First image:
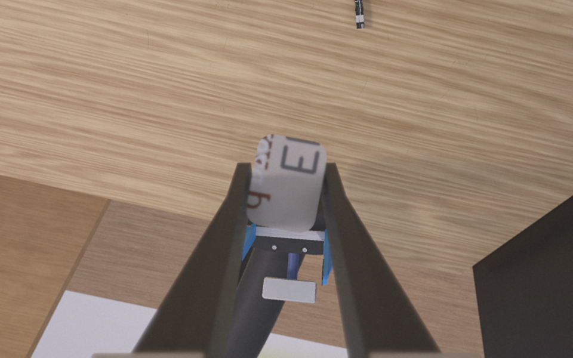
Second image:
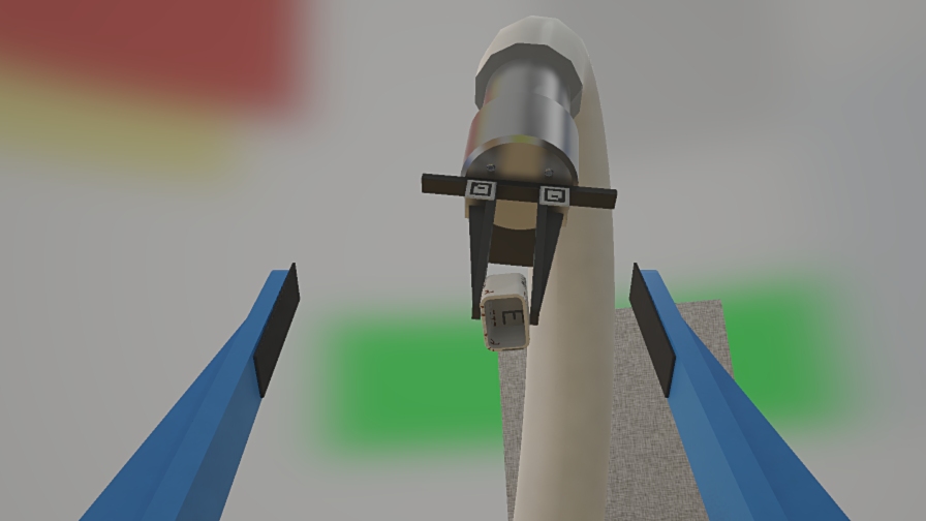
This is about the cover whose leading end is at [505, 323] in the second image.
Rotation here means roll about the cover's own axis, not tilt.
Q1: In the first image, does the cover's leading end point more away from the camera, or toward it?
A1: Away
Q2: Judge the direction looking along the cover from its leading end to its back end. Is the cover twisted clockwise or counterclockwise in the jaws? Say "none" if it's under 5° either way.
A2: Counterclockwise
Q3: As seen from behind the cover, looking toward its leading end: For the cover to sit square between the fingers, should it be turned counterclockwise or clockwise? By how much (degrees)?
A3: Counterclockwise, 11°
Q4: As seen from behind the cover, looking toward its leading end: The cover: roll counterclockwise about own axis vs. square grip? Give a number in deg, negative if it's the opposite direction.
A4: -11
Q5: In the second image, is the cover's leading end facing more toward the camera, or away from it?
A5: Toward
